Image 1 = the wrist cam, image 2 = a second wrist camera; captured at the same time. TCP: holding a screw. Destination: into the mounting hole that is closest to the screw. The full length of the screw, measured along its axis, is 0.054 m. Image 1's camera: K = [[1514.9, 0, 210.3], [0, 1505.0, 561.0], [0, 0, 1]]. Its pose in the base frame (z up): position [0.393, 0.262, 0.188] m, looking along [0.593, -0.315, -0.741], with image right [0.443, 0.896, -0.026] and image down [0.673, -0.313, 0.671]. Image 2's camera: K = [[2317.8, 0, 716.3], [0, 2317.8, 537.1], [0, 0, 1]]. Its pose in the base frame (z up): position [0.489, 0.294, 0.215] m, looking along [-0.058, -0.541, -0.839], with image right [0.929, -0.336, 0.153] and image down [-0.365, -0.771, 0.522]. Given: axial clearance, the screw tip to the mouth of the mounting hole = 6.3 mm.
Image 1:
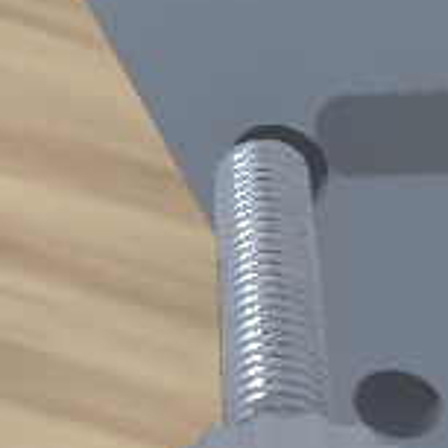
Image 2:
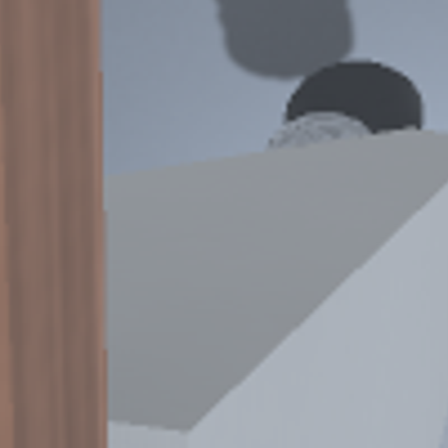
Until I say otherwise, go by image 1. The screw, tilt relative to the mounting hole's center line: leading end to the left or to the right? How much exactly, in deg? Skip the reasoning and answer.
Left, 16 degrees
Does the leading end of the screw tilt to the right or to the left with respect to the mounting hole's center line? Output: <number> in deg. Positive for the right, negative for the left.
-16
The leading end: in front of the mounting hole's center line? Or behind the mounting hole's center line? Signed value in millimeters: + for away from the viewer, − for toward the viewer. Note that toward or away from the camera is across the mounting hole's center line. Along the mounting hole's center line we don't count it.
-3.0
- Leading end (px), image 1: (261, 177)
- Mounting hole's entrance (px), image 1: (278, 169)
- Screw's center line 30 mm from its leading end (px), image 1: (274, 376)
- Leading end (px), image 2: (323, 170)
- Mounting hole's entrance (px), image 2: (354, 119)
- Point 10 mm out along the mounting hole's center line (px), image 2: (372, 197)
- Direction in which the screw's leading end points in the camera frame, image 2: [-0.29, -0.48, 0.83]
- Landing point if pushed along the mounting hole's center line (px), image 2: (313, 122)
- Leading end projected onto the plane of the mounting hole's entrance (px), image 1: (276, 143)
